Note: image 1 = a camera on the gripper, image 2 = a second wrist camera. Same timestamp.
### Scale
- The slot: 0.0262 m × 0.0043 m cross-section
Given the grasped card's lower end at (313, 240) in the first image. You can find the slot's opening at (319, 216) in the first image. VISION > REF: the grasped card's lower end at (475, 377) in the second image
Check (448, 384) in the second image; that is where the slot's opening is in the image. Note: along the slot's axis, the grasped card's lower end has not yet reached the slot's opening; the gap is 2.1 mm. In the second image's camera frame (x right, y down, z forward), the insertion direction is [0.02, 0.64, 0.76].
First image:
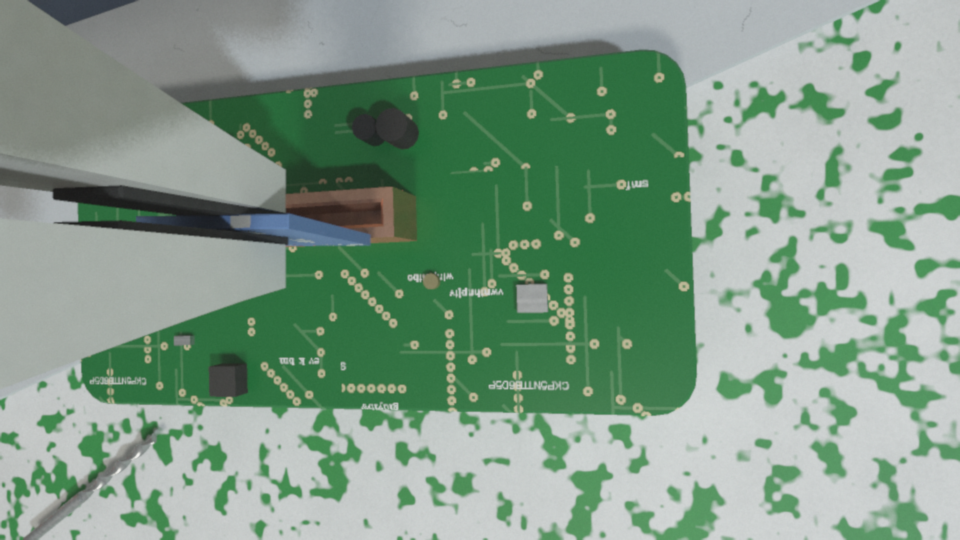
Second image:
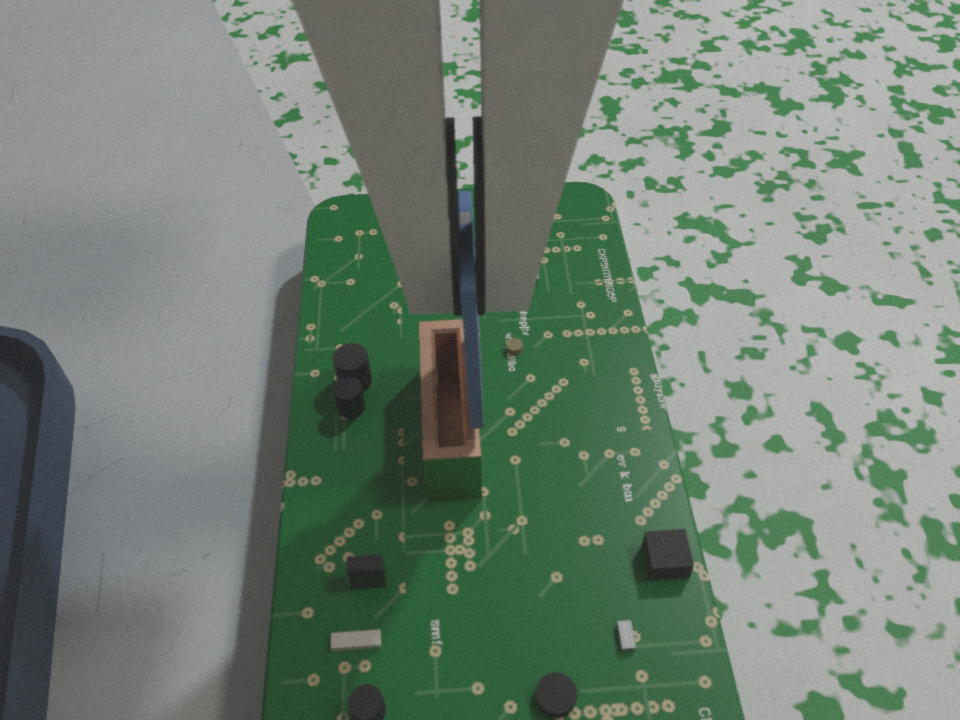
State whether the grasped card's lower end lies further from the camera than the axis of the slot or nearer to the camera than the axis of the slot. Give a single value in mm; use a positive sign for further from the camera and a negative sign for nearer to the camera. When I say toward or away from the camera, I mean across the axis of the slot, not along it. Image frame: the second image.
-0.3
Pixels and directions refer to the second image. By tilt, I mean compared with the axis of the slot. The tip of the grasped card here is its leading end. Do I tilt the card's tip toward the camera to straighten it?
No.
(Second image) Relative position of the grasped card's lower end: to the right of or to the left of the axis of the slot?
right
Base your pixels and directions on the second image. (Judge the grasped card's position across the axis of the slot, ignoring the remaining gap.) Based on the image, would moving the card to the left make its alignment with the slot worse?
No
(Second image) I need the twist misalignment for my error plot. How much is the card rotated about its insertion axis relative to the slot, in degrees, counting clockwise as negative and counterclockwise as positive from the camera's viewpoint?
-2.0°
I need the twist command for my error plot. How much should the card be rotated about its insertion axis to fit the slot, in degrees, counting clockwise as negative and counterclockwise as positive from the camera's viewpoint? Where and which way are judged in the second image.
2.0°
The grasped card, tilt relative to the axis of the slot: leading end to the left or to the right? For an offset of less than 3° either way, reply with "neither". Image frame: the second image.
neither
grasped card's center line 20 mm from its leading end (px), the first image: (256, 230)
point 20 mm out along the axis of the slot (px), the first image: (259, 203)
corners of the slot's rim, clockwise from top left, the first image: (261, 209), (379, 201), (380, 223), (262, 230)
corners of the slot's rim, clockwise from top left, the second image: (433, 331), (456, 330), (463, 443), (438, 445)
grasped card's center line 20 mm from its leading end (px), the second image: (470, 295)
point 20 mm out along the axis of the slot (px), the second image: (442, 308)
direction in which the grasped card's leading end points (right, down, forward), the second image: [0.04, 0.68, 0.73]
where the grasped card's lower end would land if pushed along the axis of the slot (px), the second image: (476, 384)
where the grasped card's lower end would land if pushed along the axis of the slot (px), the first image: (318, 241)
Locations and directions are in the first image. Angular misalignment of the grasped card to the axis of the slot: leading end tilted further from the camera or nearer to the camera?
further
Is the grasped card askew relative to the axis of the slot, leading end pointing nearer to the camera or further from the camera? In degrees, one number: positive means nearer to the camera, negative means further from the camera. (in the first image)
-2.9
